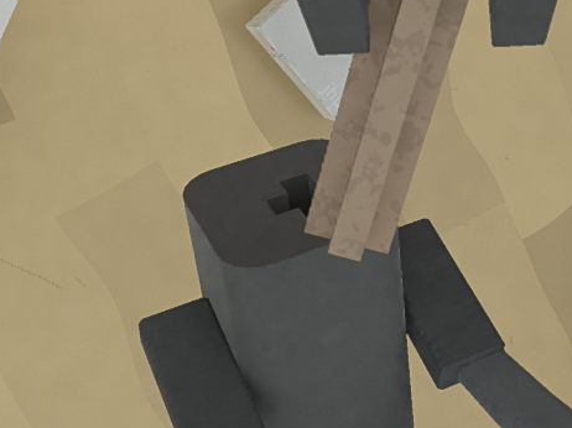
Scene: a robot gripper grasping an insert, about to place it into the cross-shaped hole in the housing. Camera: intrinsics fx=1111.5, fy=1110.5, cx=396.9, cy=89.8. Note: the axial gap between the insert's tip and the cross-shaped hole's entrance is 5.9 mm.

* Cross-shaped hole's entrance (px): [307, 192]
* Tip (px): [347, 234]
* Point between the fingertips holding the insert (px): [429, 6]
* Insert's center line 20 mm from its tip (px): [387, 101]
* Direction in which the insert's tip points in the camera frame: [-0.27, 0.89, 0.38]
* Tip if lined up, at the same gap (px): [303, 159]
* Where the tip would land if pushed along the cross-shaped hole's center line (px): [351, 270]
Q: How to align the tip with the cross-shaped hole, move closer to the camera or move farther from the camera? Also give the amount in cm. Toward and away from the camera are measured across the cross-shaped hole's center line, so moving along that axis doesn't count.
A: 2.0 cm farther
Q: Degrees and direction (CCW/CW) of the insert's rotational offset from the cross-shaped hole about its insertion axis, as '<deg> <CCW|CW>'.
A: 30 CW
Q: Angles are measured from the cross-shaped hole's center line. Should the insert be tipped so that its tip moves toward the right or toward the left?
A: Its tip should move toward the right.
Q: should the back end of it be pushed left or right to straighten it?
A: left
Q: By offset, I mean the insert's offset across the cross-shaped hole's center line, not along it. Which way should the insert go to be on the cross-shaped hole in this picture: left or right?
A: left
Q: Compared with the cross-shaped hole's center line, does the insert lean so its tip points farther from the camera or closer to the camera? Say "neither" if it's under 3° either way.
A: Closer
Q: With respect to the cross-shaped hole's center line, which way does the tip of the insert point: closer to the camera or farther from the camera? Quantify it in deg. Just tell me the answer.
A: 4° closer
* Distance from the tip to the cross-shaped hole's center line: 2.0 cm
